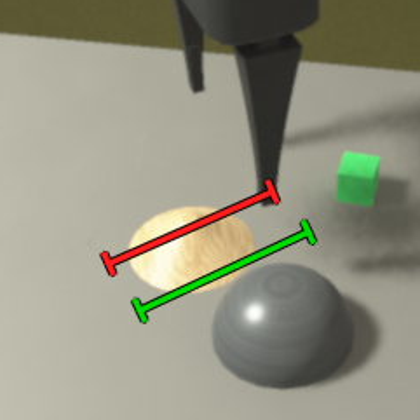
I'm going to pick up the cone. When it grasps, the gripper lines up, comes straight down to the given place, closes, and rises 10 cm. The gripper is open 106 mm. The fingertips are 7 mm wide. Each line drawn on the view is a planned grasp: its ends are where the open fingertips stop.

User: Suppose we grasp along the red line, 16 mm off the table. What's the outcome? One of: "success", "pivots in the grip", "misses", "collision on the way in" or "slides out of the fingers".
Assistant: slides out of the fingers
